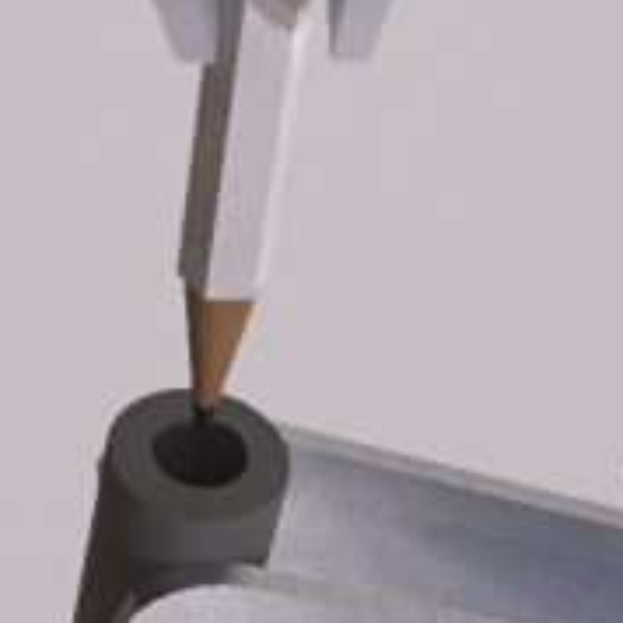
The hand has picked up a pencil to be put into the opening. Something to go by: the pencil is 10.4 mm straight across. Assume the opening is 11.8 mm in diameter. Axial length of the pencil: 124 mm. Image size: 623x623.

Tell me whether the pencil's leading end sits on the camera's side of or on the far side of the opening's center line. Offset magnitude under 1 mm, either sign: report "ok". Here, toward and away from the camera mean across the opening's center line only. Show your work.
Leading end at (199,436), opening at (200,451)
Gap along the axis ≈ 2.4 mm
Pushed straight in, it lands at (196,451)
Its miss has a component of 1.2 px towards the camera
Scale that way ≈ 6.06 px/mm
Offset = 1.2 / 6.06 = 0.2 mm
Answer: ok
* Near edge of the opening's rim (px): (192,486)
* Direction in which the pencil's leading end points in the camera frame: [-0.14, 0.88, 0.45]
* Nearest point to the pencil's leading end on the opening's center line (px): (203,436)
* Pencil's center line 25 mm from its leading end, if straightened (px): (238,267)
